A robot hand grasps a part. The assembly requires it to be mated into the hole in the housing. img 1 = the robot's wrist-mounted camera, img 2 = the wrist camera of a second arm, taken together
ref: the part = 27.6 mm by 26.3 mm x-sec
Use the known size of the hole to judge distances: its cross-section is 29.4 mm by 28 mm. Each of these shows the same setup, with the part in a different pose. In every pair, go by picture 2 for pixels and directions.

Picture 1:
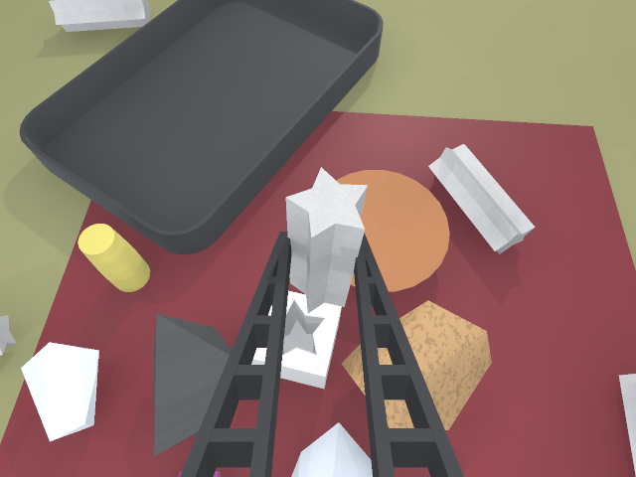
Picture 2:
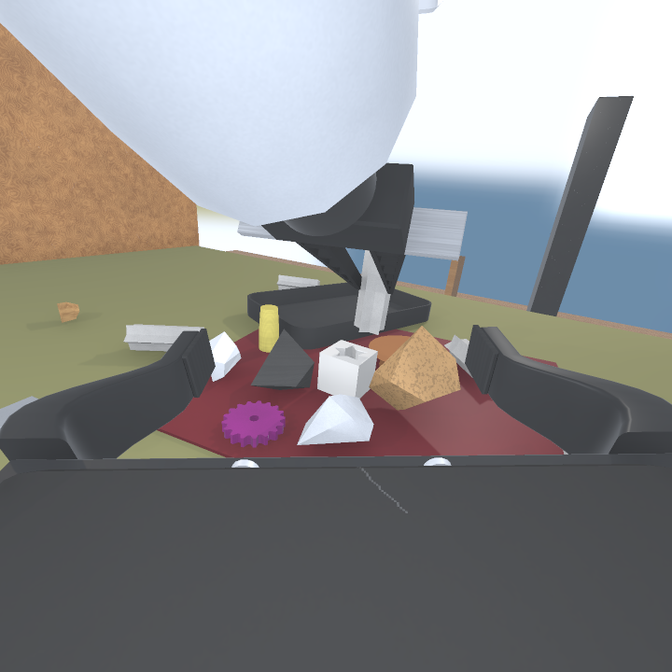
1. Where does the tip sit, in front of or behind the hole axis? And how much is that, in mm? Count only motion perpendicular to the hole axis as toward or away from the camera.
12.1 mm behind
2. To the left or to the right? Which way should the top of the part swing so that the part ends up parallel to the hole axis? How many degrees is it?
2 deg left
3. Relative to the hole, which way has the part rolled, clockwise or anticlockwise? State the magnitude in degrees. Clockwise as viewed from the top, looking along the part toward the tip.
7 deg anticlockwise
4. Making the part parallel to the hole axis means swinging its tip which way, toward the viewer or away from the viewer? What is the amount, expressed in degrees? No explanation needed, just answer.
1 deg away
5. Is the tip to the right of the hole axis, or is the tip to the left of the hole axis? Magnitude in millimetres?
14.9 mm right
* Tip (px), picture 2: (368, 329)
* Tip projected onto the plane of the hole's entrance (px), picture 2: (366, 348)

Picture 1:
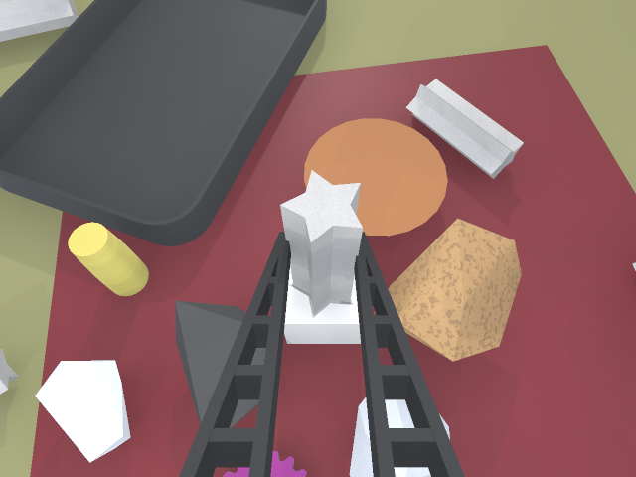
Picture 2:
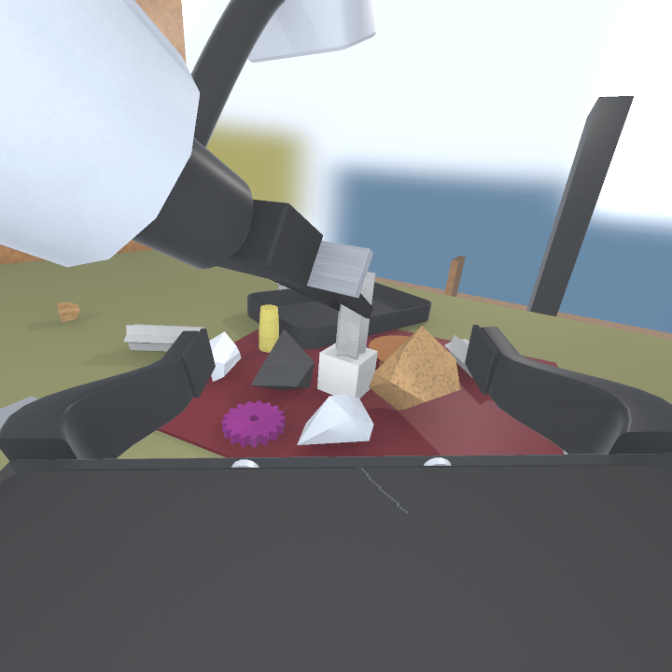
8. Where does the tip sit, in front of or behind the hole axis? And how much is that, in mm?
0.0 mm
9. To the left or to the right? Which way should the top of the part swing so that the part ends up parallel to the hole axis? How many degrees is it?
0 deg
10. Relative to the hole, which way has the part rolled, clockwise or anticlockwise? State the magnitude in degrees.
0 deg
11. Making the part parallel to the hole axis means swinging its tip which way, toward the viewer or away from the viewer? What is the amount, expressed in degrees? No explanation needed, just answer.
0 deg
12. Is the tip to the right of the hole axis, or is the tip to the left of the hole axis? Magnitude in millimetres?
0.0 mm
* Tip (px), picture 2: (349, 351)
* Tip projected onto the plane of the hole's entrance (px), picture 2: (349, 351)

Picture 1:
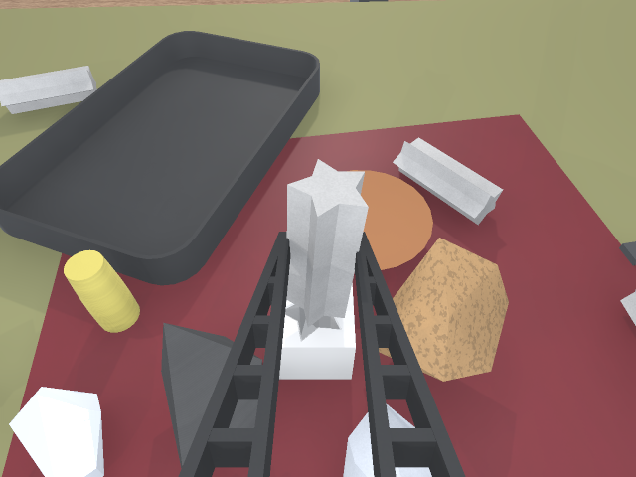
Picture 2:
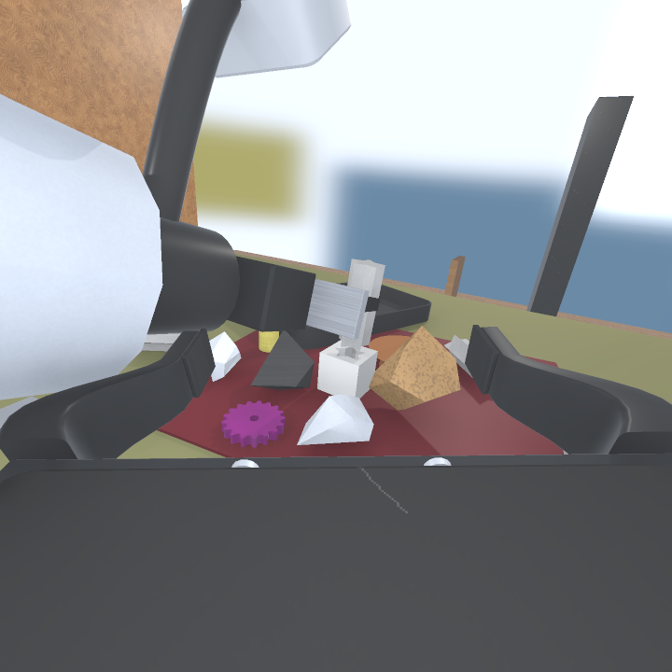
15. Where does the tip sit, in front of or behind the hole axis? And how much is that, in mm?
1.2 mm in front
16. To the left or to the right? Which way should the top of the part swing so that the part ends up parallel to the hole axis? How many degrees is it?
4 deg left
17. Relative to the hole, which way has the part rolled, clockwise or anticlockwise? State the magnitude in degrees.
0 deg
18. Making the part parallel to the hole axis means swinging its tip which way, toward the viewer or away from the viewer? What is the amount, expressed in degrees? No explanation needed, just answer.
1 deg toward
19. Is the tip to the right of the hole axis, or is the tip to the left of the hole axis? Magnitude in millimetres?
2.3 mm right
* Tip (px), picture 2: (352, 343)
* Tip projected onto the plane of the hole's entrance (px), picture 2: (351, 352)

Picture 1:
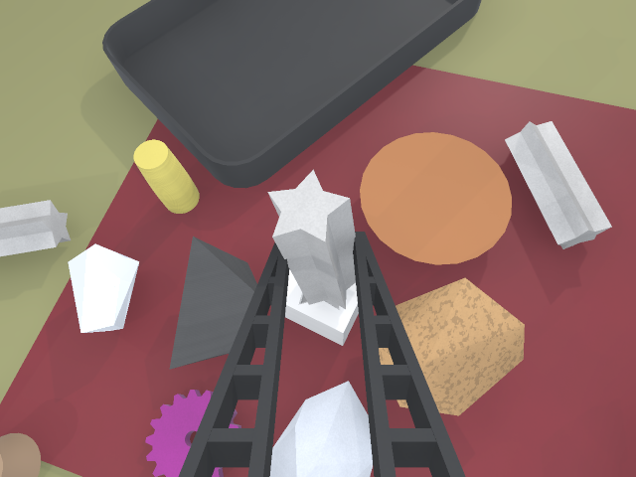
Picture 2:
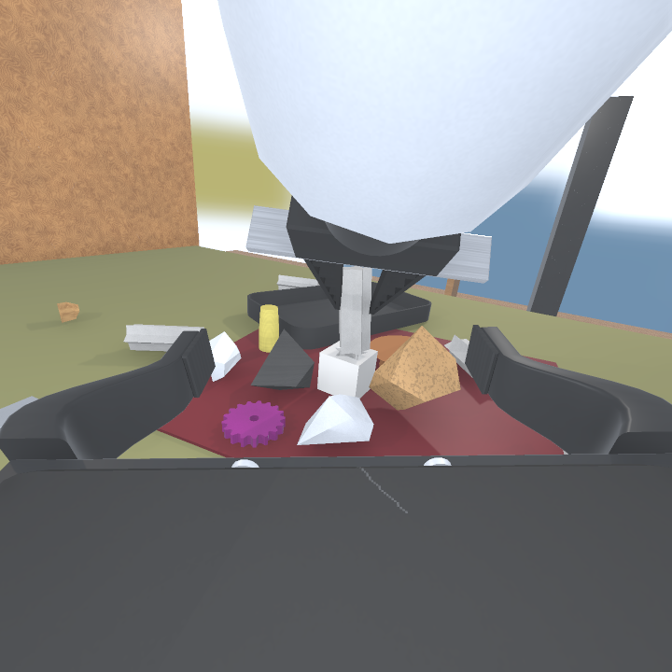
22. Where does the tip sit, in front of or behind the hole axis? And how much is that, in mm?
2.5 mm in front
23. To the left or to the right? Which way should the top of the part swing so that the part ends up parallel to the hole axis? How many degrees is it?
6 deg right
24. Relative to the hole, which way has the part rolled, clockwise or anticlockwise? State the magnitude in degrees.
1 deg clockwise
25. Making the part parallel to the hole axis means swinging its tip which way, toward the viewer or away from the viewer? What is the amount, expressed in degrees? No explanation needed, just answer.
3 deg away
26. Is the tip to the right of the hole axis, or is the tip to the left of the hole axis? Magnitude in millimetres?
3.7 mm right
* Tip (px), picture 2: (353, 349)
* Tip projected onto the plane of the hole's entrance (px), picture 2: (353, 353)

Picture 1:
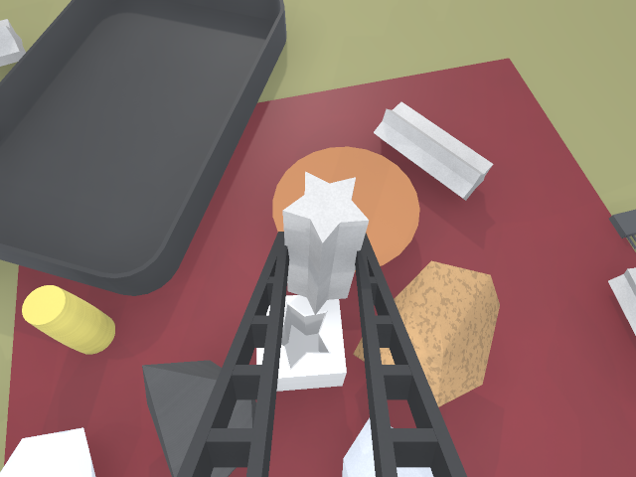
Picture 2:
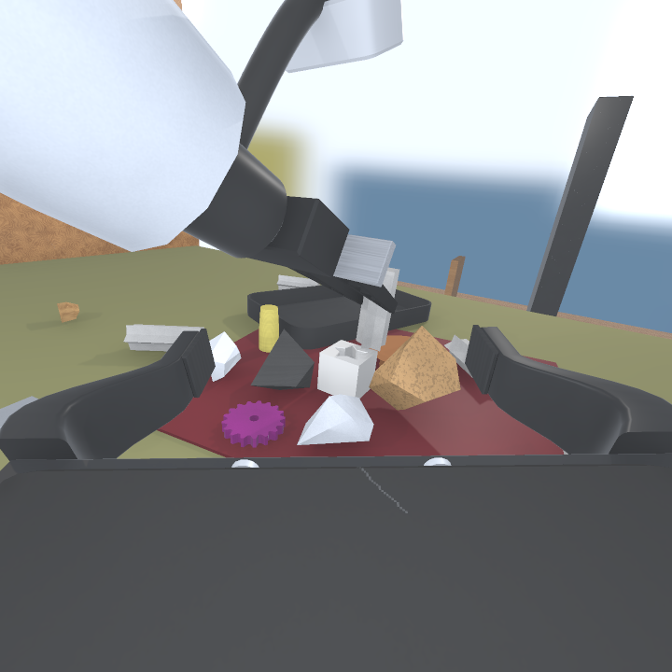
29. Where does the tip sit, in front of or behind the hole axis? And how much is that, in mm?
15.0 mm behind
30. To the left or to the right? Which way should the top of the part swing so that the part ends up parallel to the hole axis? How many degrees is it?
2 deg left
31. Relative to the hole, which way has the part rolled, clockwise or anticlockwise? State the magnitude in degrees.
7 deg anticlockwise
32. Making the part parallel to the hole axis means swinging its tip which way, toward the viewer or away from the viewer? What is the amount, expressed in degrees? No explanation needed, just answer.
1 deg toward
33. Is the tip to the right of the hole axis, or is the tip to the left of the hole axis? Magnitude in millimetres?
18.2 mm right
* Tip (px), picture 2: (370, 344)
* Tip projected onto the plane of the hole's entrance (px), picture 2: (370, 347)

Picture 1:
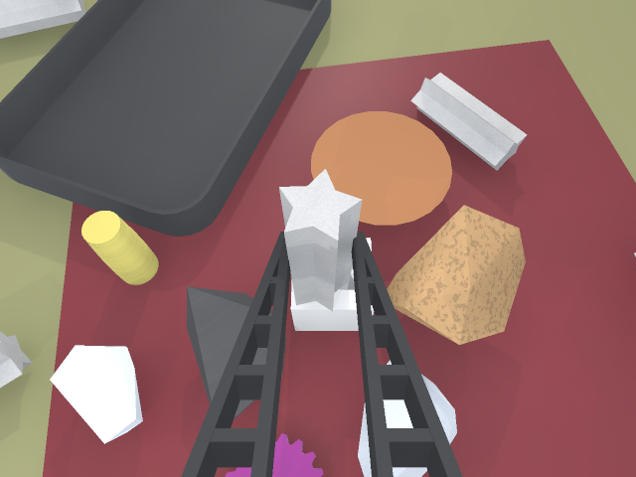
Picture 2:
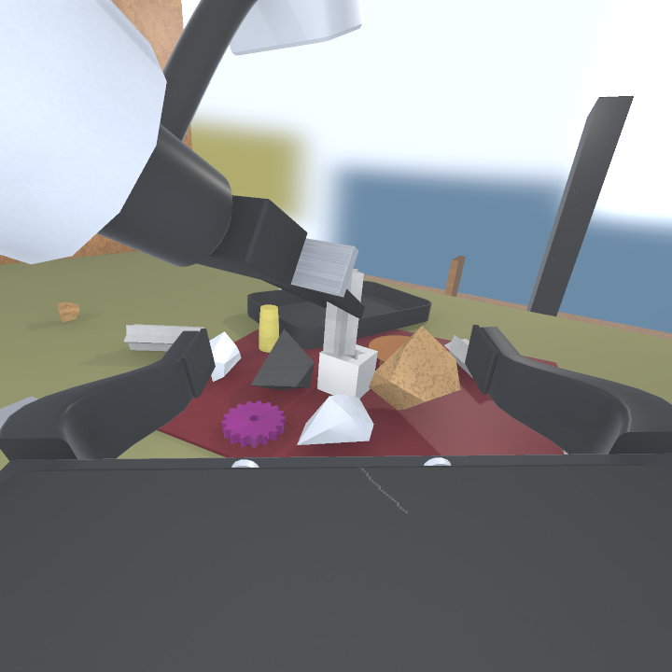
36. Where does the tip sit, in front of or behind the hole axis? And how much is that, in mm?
3.4 mm in front
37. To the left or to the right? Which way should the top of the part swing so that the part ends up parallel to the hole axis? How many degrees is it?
0 deg
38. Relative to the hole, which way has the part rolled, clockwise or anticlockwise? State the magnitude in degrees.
28 deg clockwise
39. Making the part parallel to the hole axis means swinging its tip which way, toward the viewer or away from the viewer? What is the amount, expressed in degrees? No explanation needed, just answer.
0 deg
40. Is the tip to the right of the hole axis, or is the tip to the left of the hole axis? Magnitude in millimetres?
8.9 mm left
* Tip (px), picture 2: (339, 351)
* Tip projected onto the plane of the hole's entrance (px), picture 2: (339, 352)
